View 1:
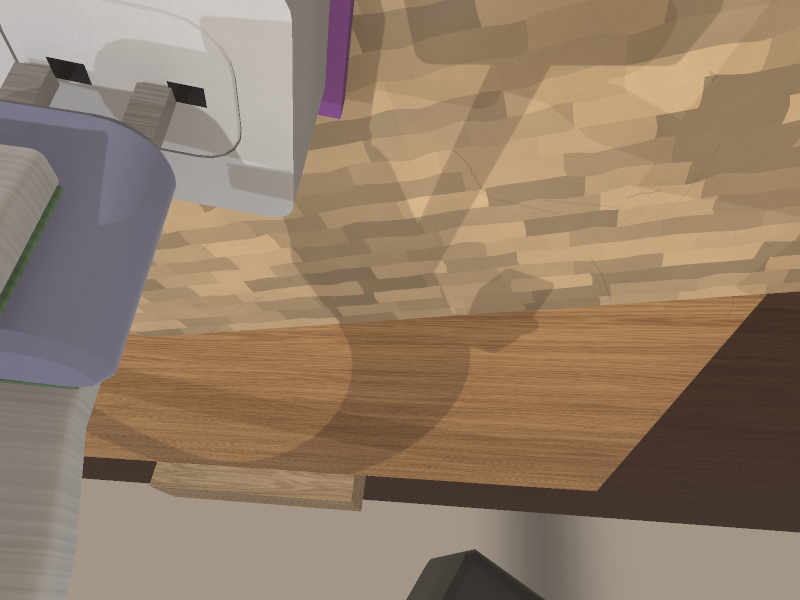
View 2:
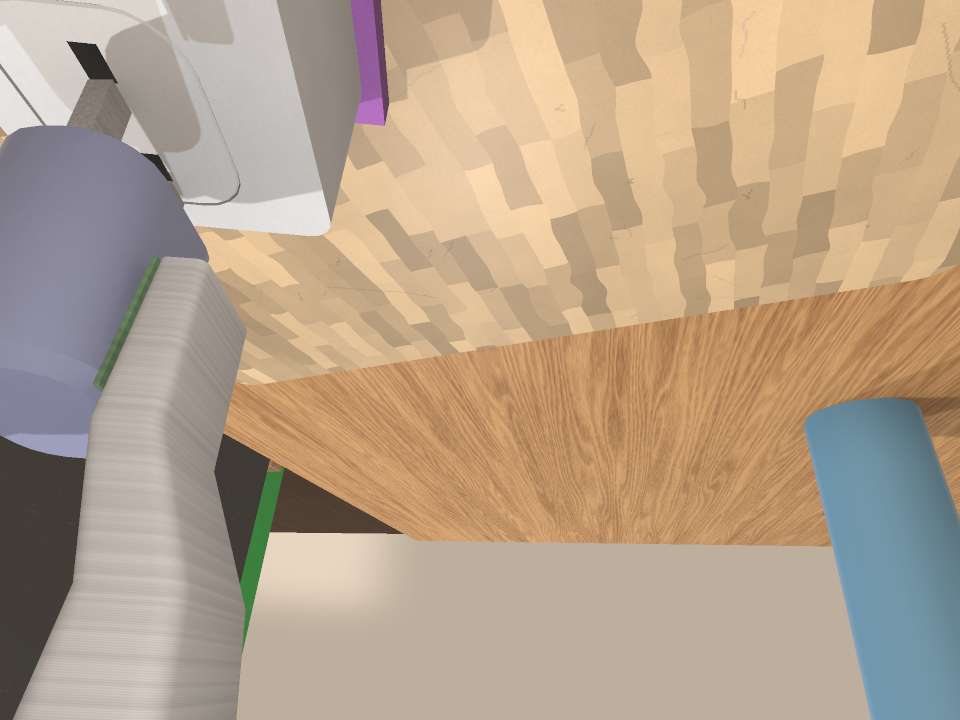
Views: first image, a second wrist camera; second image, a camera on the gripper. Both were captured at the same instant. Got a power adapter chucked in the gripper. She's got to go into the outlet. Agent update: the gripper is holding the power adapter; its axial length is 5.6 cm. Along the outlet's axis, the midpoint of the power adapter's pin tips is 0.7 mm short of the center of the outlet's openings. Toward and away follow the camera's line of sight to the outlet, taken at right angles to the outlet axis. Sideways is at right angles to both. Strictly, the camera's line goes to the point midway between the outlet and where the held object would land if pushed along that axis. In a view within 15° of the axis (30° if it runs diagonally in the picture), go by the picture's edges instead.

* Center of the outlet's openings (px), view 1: [129, 83]
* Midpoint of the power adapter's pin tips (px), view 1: [98, 81]
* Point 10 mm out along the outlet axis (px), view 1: [109, 118]
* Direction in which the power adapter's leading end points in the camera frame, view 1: [0.09, -0.91, 0.41]
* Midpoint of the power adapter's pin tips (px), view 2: [142, 147]
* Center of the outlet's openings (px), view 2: [126, 120]
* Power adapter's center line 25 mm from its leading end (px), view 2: [107, 248]
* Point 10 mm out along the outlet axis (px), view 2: [106, 159]
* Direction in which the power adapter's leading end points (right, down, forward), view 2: [-0.07, -0.87, 0.48]
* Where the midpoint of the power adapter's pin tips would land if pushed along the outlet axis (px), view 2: [143, 145]
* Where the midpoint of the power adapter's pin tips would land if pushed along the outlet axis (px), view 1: [100, 79]
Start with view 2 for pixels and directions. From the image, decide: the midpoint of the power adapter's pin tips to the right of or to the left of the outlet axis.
Right
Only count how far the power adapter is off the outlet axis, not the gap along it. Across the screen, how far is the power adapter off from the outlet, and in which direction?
3.9 mm to the right
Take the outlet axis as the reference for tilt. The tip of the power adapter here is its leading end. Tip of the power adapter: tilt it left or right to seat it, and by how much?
Right by 4°
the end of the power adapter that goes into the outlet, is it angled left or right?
left
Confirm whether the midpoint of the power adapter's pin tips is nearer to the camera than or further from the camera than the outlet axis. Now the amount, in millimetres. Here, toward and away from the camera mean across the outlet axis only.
3.9 mm further
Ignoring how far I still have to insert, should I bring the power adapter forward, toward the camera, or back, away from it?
I should bring it forward.
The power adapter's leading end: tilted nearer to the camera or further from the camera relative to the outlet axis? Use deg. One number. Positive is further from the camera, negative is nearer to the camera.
+5
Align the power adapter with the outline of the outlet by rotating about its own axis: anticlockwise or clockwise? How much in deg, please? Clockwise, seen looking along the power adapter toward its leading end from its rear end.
1 deg clockwise
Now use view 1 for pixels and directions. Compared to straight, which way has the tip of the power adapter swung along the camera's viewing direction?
Toward the camera
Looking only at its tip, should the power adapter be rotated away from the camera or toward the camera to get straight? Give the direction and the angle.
Away from the camera, 5°
